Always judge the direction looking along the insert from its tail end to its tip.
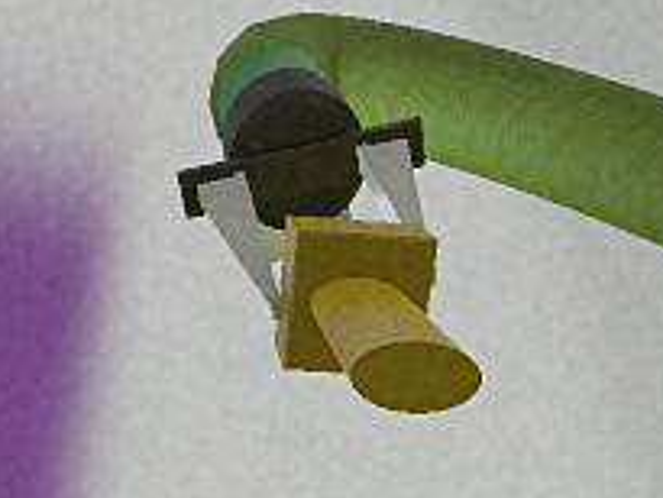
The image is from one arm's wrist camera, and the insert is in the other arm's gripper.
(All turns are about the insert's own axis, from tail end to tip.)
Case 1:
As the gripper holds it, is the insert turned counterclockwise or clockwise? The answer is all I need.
counterclockwise
